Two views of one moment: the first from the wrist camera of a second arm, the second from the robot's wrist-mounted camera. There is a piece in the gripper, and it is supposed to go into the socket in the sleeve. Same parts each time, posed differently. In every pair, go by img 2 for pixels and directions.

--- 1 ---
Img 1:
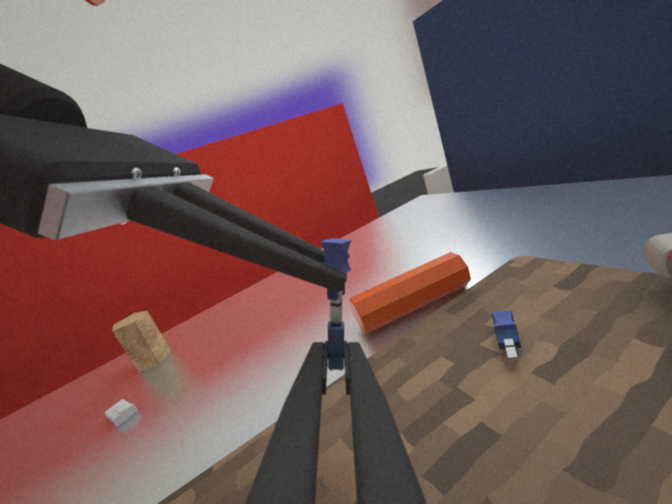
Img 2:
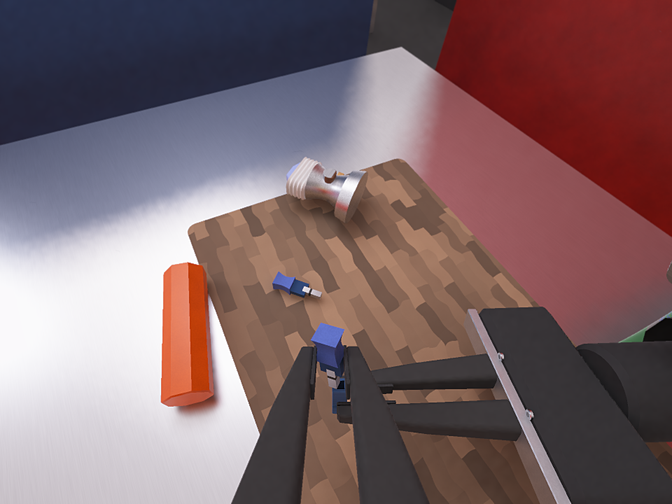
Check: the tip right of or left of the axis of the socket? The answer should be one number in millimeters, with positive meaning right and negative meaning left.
-2.8
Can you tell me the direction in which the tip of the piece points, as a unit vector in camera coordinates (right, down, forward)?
[0.07, 0.80, 0.59]

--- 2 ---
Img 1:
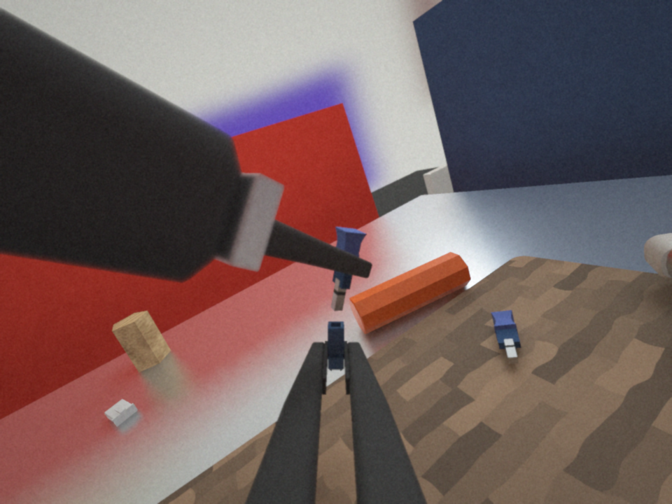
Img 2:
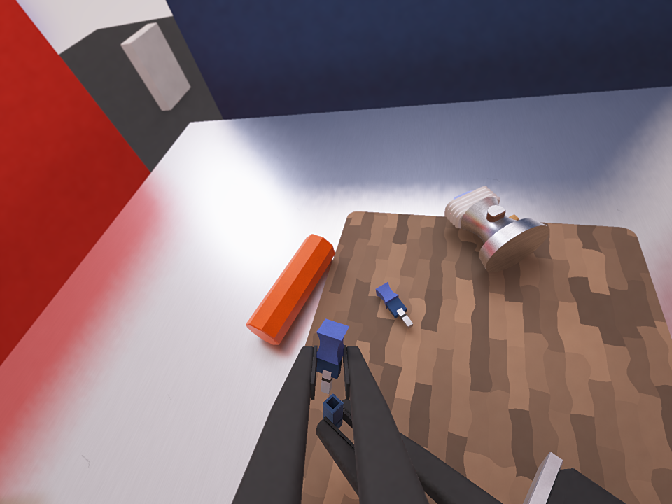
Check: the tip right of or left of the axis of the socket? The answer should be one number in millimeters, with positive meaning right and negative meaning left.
-3.5
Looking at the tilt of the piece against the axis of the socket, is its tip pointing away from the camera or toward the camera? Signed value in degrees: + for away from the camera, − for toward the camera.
-9
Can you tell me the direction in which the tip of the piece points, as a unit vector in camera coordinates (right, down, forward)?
[-0.09, 0.89, 0.45]
